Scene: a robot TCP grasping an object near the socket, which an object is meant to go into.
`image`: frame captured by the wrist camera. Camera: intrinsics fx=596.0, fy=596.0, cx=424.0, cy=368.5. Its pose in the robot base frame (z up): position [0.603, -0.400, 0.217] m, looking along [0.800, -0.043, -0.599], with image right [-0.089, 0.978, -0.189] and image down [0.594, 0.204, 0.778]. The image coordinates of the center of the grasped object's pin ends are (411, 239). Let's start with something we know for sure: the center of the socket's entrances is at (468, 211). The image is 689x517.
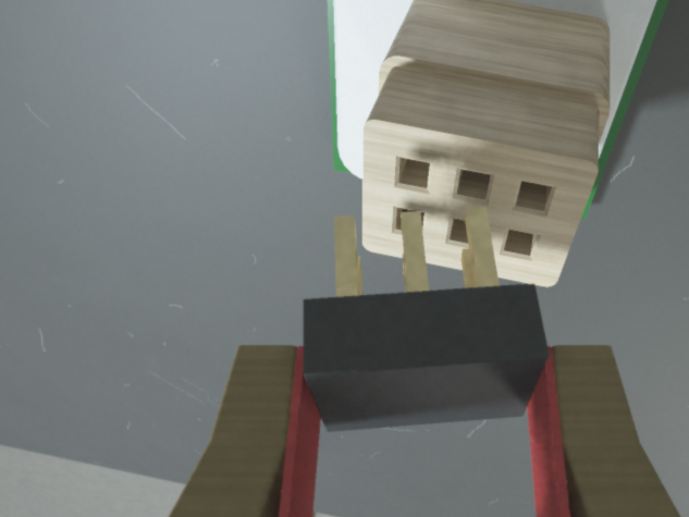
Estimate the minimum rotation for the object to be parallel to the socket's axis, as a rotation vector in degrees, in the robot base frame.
[17, -10, 0]
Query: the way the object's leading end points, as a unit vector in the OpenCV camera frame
[-0.09, -0.90, 0.43]
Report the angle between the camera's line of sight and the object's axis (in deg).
52°
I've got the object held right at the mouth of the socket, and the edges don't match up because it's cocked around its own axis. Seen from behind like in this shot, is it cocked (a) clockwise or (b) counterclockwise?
b
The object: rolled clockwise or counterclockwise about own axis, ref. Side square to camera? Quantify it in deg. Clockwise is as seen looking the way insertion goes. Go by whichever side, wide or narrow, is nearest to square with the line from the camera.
clockwise, 3°
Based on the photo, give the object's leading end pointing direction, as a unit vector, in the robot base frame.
[-0.18, -0.29, -0.94]
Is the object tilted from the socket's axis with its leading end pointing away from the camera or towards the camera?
towards
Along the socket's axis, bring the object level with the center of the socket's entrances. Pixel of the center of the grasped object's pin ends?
(423, 200)
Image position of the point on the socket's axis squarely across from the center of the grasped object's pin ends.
(459, 251)
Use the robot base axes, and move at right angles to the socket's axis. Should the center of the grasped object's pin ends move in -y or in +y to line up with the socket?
+y
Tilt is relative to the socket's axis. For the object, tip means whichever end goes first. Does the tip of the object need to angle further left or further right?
Further right
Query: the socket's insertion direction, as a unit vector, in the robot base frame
[0.00, 0.00, -1.00]
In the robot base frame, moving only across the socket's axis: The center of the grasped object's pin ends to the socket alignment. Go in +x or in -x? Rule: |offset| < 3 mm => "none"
none
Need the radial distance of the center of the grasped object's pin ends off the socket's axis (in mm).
9.5 mm
